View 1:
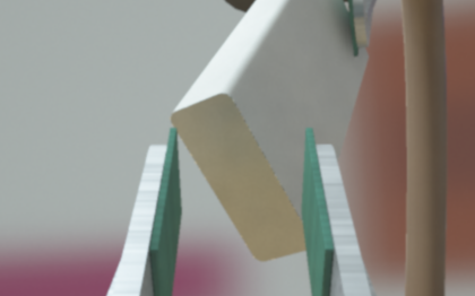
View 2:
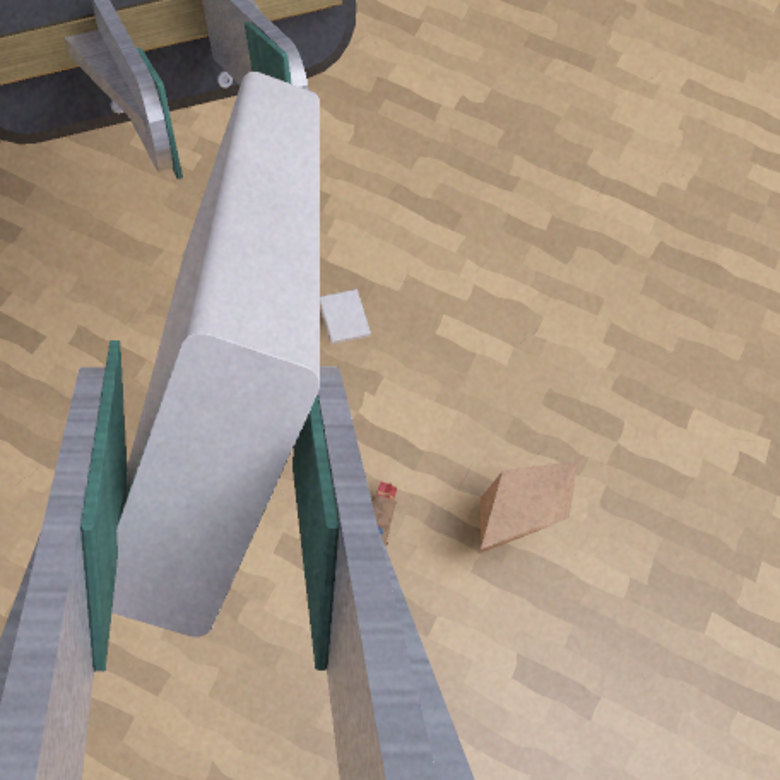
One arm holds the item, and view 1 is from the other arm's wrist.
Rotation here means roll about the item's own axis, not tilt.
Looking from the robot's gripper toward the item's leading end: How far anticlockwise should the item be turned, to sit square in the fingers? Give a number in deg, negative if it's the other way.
18

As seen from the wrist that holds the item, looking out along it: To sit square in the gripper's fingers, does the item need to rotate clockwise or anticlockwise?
Anticlockwise

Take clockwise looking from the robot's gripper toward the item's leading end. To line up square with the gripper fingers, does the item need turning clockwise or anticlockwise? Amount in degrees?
Anticlockwise, 18 deg
